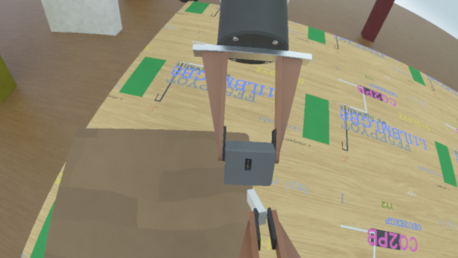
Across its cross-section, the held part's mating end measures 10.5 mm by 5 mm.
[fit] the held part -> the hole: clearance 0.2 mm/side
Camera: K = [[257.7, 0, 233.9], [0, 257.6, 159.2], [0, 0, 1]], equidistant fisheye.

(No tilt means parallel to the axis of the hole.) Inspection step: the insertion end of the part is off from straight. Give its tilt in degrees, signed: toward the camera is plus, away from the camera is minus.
3°
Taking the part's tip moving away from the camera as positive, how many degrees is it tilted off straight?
-3°
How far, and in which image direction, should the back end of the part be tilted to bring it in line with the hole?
14° to the left
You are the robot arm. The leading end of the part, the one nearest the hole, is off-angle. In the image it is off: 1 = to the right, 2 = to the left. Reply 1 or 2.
2
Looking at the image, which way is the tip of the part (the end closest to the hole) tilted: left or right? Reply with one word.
left
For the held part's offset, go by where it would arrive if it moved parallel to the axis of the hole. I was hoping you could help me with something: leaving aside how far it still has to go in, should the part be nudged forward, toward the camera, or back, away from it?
forward
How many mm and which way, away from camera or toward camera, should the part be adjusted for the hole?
12 mm toward the camera.
